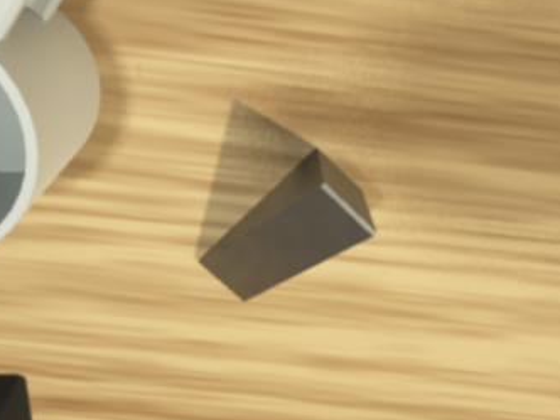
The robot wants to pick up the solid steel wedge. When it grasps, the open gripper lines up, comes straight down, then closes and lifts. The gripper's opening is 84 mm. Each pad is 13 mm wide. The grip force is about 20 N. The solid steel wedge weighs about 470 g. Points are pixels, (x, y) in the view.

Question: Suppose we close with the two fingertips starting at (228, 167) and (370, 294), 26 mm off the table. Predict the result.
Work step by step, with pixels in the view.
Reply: Way in: clear.
The fingers overlap it by 12 mm from their tips.
Width at the pads: 29 mm
Once gripped, the pads press on it head-on.
Weight: about 470 g
Center of mass: (298, 223), 1 mm horizontally from the middle of where it's gripped
The pads can hold that.
Answer: It's held firmly, and lifts cleanly.
